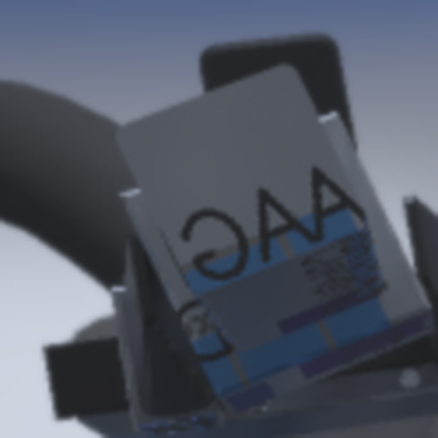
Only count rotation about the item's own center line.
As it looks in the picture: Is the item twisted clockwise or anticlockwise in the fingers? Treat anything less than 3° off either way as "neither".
anticlockwise

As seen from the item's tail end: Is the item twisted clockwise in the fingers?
yes

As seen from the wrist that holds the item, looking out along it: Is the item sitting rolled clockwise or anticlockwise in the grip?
clockwise

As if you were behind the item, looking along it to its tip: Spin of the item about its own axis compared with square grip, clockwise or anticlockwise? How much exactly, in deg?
clockwise, 14.9°
